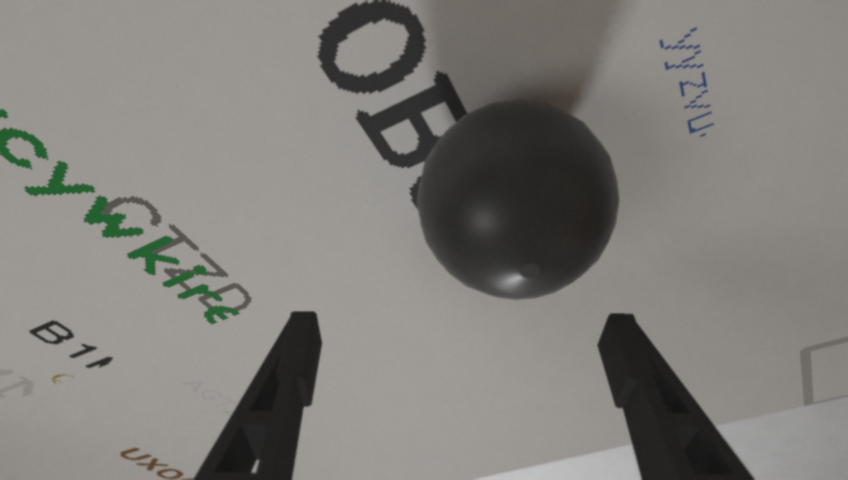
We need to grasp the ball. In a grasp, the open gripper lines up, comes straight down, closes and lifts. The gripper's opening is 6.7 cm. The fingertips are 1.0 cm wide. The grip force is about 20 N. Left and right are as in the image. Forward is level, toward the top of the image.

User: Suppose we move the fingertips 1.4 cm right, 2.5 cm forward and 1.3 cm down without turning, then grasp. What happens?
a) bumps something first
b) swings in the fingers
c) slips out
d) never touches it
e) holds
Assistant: e

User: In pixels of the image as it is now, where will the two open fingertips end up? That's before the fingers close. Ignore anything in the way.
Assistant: (375, 209) and (673, 212)

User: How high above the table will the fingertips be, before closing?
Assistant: 2.7 cm
